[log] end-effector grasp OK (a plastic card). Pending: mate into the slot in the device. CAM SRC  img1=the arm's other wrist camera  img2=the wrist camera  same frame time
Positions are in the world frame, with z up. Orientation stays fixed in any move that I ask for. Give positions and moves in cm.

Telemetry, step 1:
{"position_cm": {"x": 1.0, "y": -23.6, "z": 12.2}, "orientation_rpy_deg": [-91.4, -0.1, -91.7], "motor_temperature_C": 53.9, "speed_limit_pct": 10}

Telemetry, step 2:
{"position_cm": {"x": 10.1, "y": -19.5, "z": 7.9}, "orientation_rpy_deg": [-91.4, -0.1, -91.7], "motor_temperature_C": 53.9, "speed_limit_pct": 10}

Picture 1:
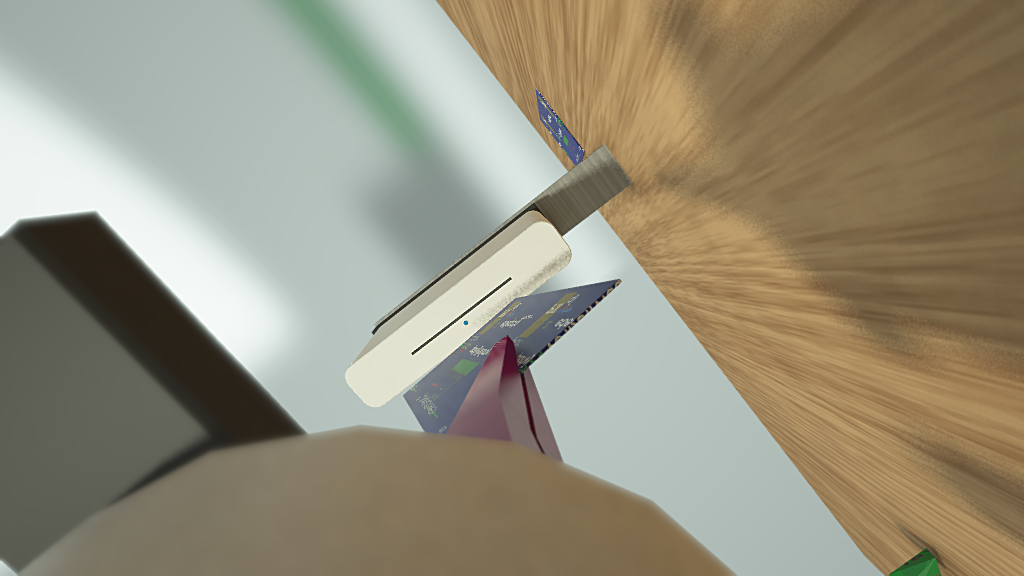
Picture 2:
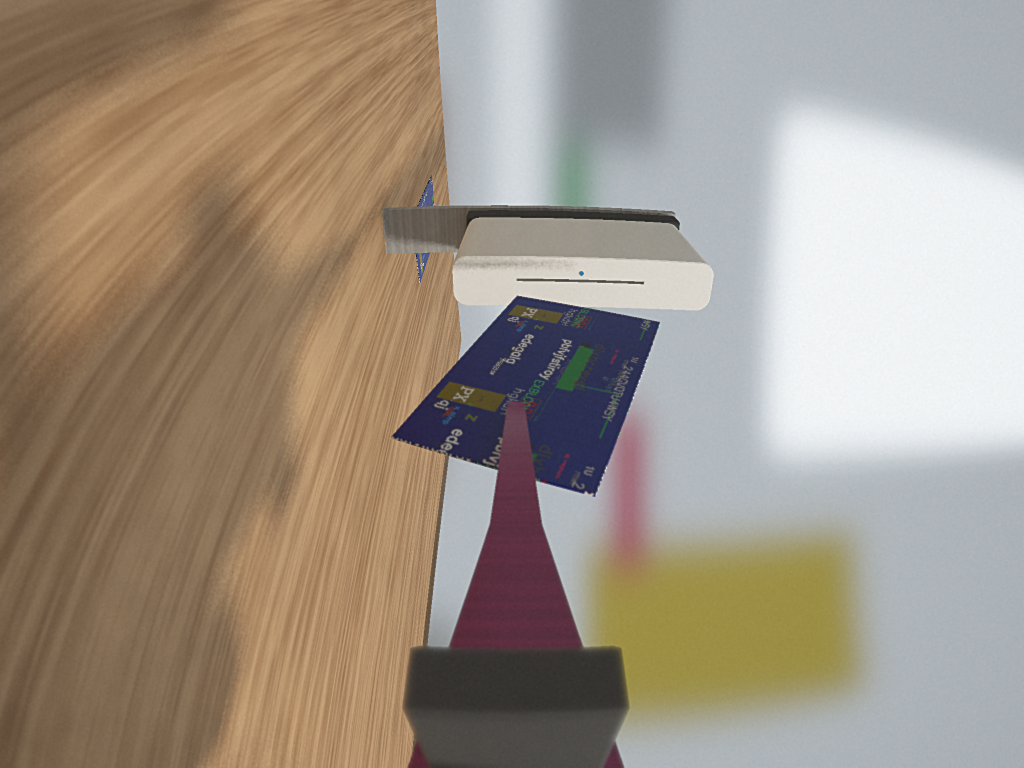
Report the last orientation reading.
[-91.4, -0.1, -91.7]

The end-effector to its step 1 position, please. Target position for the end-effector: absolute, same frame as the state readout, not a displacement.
{"x": 1.0, "y": -23.6, "z": 12.2}
